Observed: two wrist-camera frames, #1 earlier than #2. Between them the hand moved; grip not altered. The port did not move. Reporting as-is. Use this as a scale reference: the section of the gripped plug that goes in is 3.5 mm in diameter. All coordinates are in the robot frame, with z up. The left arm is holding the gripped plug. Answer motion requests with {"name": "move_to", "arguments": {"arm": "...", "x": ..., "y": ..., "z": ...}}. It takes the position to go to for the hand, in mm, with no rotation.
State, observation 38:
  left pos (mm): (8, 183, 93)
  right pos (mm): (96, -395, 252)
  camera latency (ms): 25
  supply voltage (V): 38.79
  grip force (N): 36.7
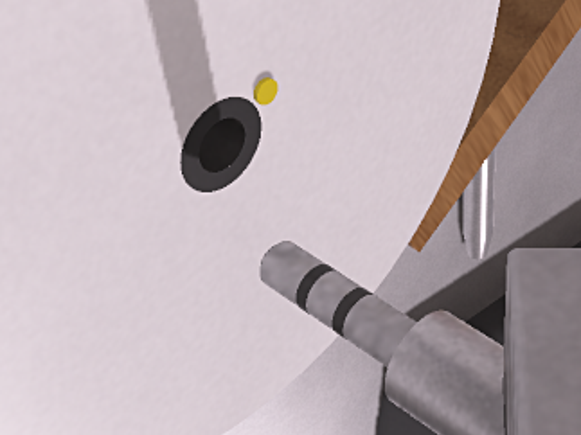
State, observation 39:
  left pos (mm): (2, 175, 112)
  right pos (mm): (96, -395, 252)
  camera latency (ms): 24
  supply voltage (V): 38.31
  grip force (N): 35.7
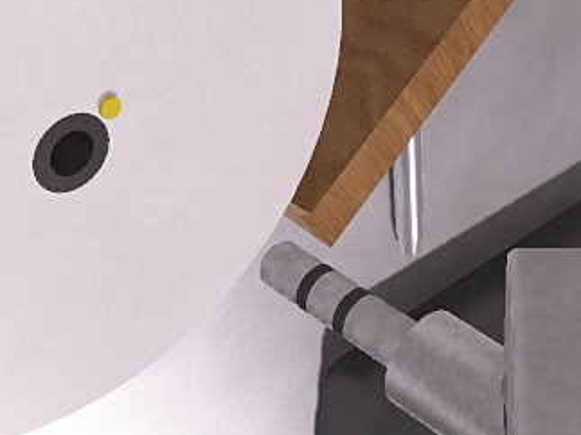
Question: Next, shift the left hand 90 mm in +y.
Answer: {"name": "move_to", "arguments": {"arm": "left", "x": 2, "y": 265, "z": 112}}
